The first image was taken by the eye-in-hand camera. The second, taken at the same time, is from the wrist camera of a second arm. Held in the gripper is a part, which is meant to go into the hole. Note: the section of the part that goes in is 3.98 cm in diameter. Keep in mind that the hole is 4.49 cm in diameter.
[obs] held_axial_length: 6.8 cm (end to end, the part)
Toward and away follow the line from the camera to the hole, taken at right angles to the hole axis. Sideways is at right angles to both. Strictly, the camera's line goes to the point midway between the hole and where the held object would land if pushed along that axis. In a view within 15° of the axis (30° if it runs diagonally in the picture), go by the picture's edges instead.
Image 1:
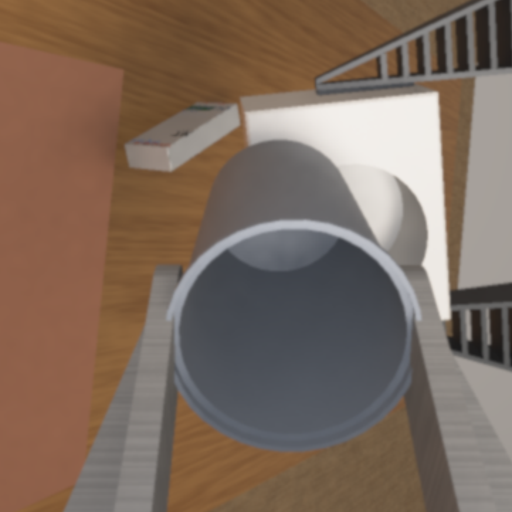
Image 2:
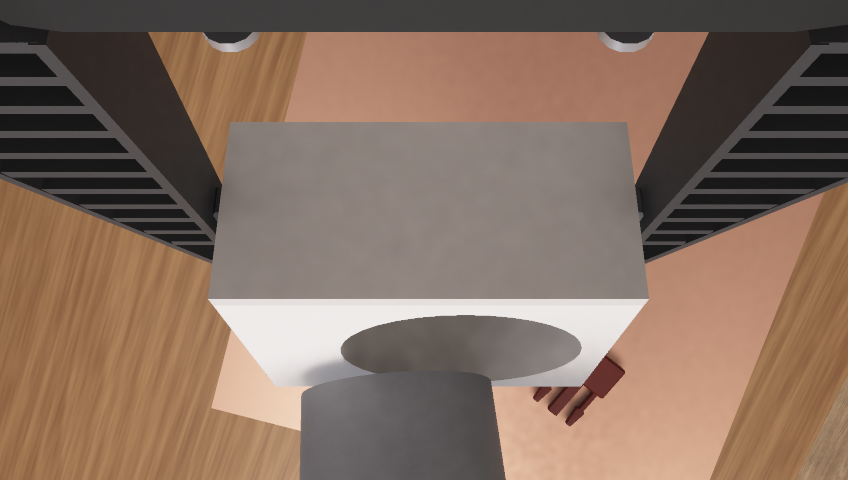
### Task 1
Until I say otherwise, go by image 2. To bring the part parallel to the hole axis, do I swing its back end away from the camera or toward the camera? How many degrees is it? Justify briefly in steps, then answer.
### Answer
If it were straight, the part would be seen about 77° from end-on
It's seen about 80° from end-on
Its back end leans 80 - 77 = 3° away from the camera, so its tip points toward the camera
So: Toward, 3°
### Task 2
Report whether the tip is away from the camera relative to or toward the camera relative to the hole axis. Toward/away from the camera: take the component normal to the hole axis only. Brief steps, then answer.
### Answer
Image 2: tip at (397, 390), hole at (460, 353)
Image 1: tip at (279, 207), hole at (351, 240)
Let g be the gap along the axis, d the offset away from image 2's camera, and s the offset to the right in image 2
s ≈ -12.6 mm
In image 2 it looks 7.4 mm out along the axis: 0.96 g + 0.27 d + 0.01 s = 7.4
In image 1 it looks -12.6 mm across the axis (right is positive): -0.9 d - 0.43 s = -12.6
Solving: g = 2.2 mm, d = 20.0 mm
So: Away
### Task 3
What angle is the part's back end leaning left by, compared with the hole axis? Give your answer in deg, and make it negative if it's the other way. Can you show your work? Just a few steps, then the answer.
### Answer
Tip at (397, 390)
10 mm back along its center line: (400, 438)
If it were straight, that would be at (396, 438)
The difference has a component of 3.9 px right
At about 4.86 px/mm, that's 3.9 / 4.86 = 0.8 mm
Its back end leans asin(0.8 / 10) = 5° that way, so its tip points left
So: -5
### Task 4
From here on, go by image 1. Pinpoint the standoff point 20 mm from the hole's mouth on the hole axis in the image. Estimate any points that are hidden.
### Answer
(366, 265)
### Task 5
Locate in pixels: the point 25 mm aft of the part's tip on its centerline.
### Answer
(283, 244)
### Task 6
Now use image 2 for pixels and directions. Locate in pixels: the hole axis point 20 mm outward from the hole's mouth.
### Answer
(462, 463)
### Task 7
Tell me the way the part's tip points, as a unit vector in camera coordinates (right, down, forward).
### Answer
[-0.08, -0.94, 0.34]
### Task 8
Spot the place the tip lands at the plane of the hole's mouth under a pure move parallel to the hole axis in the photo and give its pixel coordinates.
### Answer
(397, 379)
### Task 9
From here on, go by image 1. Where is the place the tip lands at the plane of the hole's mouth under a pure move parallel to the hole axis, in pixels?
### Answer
(278, 205)
